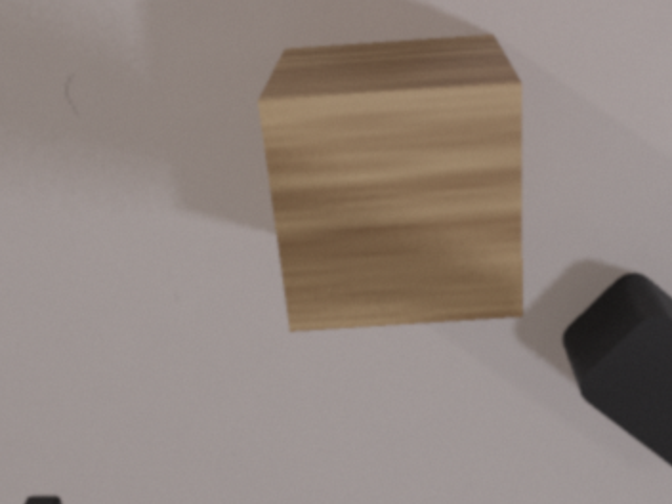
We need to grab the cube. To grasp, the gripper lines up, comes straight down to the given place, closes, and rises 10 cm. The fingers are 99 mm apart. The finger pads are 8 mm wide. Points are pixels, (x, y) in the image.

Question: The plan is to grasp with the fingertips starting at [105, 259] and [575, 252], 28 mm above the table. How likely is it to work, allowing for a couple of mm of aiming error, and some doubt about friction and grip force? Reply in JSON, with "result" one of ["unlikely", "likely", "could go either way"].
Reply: {"result": "likely"}
